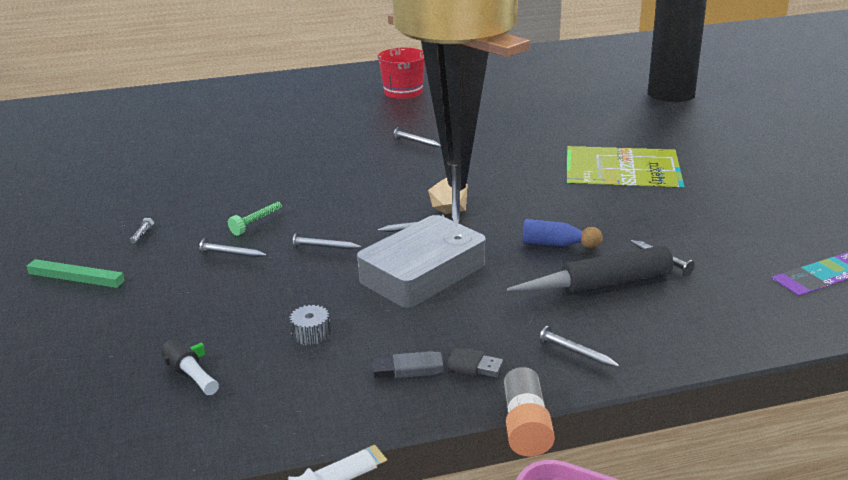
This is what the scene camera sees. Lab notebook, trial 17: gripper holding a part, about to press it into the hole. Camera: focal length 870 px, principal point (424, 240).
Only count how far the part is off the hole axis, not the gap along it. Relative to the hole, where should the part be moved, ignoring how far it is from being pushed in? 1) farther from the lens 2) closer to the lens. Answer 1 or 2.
2
